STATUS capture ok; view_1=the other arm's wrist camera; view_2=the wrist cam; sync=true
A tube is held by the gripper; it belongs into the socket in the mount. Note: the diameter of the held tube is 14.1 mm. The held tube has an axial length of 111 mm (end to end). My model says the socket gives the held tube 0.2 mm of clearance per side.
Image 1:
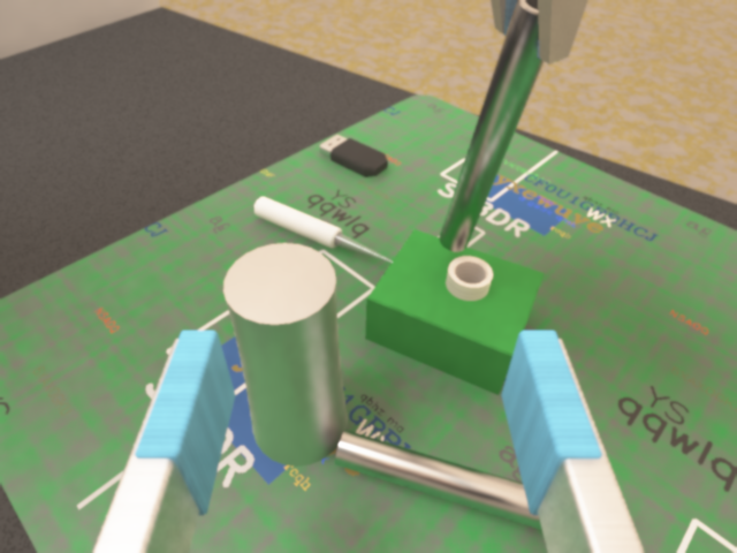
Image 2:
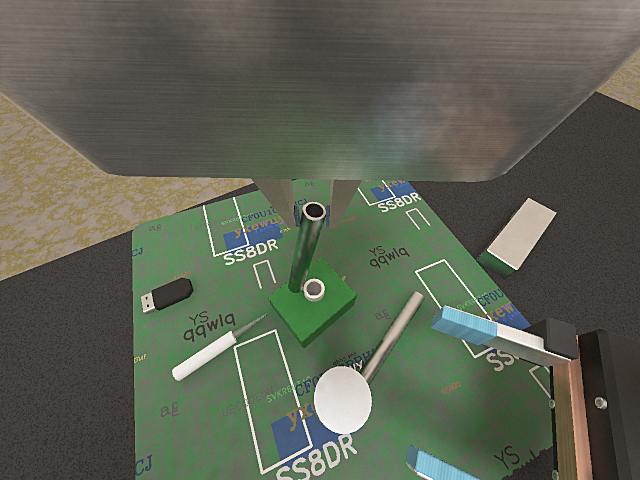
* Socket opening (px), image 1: (470, 271)
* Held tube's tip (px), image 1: (453, 239)
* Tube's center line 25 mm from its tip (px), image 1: (467, 203)
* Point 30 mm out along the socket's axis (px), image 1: (483, 220)
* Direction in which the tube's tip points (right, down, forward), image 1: [-0.09, 0.56, 0.82]
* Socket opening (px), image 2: (314, 288)
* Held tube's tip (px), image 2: (295, 285)
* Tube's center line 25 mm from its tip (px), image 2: (298, 274)
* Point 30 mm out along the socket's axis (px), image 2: (313, 274)
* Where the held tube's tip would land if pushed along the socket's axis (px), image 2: (296, 288)
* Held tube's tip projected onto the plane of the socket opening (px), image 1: (452, 247)
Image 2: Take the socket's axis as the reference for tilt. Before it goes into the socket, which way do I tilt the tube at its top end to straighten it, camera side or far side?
Far side
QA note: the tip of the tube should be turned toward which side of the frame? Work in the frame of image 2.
Right
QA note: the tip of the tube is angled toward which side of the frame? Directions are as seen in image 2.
Left
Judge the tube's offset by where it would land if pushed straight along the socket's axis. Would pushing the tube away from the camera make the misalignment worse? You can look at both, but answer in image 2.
Yes
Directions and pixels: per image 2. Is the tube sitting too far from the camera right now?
Yes
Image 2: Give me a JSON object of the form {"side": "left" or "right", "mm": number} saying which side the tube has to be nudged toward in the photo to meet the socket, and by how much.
{"side": "right", "mm": 17.0}
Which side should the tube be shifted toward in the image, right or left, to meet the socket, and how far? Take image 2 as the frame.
Right, 17.0 mm
